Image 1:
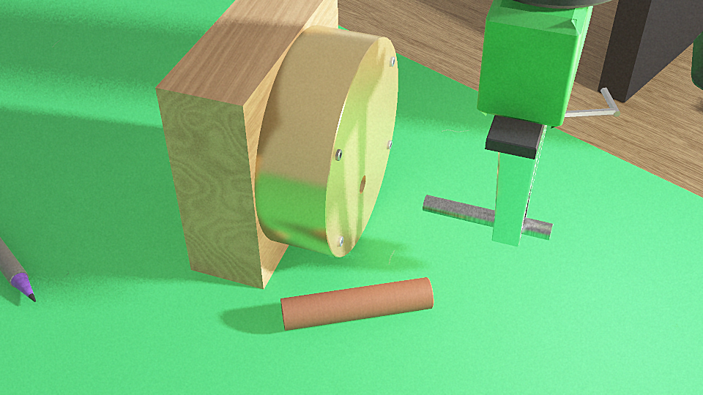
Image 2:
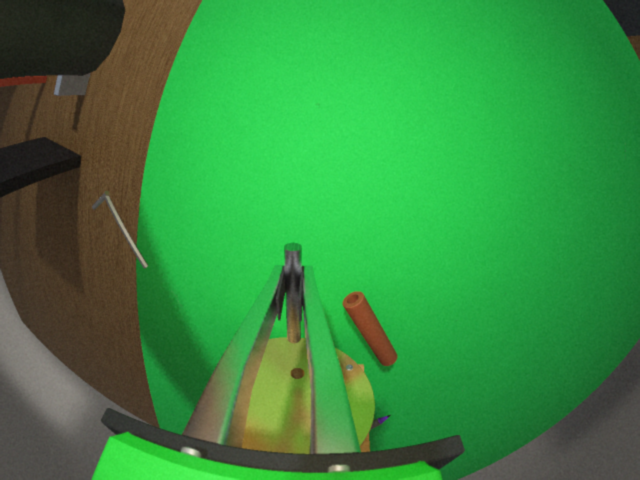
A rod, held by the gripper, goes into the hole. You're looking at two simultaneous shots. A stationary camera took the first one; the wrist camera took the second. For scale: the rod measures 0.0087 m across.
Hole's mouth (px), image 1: (362, 184)
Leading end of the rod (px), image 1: (425, 202)
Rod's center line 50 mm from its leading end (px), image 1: (520, 225)
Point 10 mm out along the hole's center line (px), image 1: (381, 188)
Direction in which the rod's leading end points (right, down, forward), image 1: [-0.93, -0.22, 0.28]
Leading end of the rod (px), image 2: (294, 338)
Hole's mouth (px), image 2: (297, 373)
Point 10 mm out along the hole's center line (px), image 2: (296, 365)
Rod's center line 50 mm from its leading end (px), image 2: (293, 272)
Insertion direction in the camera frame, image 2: [-0.02, 0.91, 0.41]
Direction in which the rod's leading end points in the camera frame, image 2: [-0.04, 0.90, 0.43]
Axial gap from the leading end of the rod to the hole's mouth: 33.5 mm
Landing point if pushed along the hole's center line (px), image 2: (296, 368)
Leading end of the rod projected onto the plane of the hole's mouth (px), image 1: (363, 188)
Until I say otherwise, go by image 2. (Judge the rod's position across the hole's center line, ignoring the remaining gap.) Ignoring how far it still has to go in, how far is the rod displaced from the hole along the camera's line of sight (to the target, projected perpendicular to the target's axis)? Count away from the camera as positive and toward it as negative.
+4.2 mm
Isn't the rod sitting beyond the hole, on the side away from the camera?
Yes
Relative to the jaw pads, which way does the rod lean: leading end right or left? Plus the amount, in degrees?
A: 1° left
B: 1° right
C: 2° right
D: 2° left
D
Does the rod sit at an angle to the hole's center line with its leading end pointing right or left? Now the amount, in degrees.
Left, 1°
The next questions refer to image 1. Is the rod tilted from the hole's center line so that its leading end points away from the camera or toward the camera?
Away
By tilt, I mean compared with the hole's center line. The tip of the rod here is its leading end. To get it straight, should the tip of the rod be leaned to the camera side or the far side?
Lean it 2° to the camera side.
